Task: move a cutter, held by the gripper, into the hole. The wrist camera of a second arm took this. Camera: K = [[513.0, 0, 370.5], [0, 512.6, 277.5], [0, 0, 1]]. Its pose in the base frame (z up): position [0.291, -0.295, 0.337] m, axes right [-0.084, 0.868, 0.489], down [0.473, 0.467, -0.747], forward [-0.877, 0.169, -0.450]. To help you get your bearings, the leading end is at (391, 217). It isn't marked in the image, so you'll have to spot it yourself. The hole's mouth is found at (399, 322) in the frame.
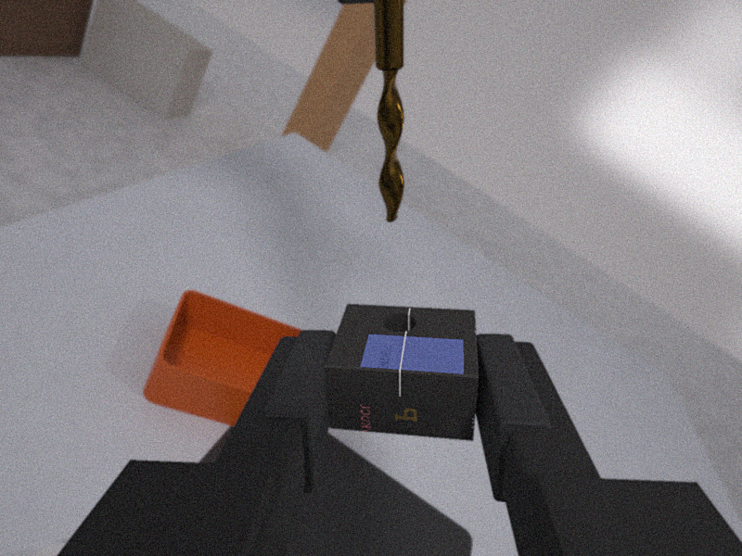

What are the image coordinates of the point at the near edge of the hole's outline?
(400, 331)

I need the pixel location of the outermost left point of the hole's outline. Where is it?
(383, 322)

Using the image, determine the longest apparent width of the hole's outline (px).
33

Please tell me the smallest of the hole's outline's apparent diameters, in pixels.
18

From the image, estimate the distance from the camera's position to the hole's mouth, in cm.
13.0 cm

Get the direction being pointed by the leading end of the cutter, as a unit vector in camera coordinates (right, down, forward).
[0.03, 0.88, 0.47]

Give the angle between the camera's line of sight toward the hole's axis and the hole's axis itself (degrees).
57

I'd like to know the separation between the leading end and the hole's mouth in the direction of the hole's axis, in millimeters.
24.0

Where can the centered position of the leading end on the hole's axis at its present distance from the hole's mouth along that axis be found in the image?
(399, 234)

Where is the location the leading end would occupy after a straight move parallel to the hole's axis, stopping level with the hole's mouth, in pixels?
(393, 301)

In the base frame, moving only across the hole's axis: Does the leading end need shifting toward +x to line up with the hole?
yes

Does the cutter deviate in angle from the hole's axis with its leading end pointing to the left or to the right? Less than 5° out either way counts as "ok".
ok

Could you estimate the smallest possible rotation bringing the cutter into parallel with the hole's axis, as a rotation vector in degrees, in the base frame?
[0, 0, 0]

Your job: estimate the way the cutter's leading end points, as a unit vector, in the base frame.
[0.00, 0.52, -0.85]

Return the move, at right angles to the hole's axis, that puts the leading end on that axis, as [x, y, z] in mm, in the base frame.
[10.3, 1.9, 1.1]

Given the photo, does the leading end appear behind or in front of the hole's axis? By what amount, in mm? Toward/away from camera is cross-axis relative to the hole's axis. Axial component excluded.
10.4 mm behind

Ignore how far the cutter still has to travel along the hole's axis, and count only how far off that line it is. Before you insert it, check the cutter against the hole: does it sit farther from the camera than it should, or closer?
Farther
